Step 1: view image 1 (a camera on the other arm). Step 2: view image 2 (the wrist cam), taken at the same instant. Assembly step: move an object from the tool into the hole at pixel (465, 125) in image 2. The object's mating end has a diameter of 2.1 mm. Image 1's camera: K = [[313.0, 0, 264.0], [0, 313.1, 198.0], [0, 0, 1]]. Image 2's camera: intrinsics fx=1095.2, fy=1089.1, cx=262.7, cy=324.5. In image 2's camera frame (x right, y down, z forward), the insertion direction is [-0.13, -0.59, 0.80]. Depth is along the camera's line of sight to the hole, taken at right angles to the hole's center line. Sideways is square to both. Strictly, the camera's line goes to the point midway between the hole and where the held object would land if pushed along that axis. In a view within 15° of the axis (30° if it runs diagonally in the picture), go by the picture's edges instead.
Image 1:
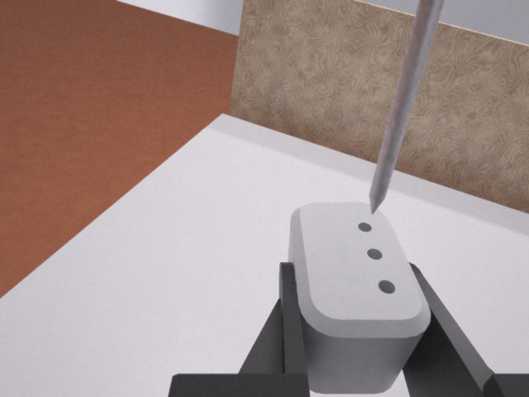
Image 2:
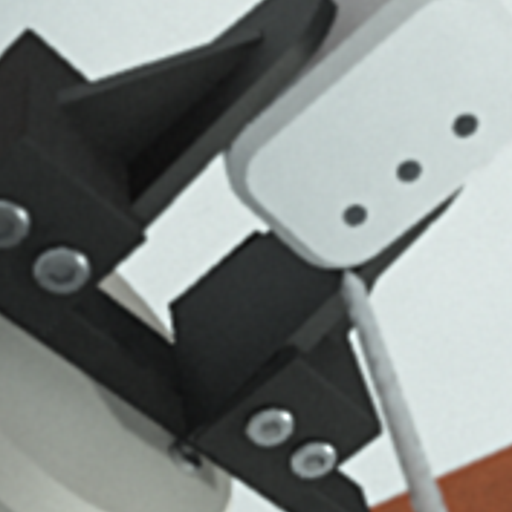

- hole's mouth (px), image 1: (364,227)
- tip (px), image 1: (372,213)
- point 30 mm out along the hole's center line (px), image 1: (403,84)
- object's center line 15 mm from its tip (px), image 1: (400,111)
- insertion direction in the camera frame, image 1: [0.00, 0.79, 0.62]
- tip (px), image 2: (346,270)
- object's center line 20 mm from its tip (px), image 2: (394,408)
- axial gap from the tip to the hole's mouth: 17.1 mm
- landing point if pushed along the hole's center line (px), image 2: (316,182)
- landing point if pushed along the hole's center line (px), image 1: (351,288)

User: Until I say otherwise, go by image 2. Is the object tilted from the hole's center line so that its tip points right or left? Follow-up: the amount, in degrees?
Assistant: 0°
